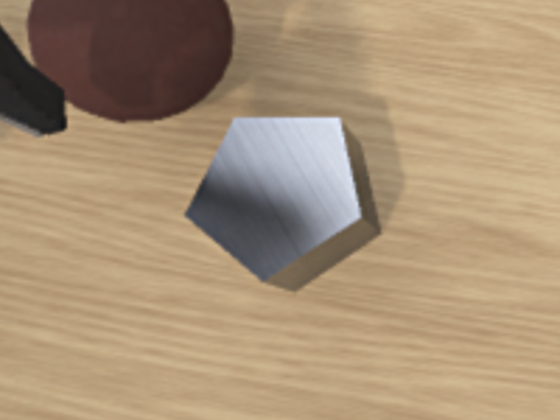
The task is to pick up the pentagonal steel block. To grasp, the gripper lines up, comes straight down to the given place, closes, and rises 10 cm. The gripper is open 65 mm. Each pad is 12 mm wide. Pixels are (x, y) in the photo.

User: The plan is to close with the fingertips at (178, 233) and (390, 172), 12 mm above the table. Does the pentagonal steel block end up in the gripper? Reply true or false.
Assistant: true
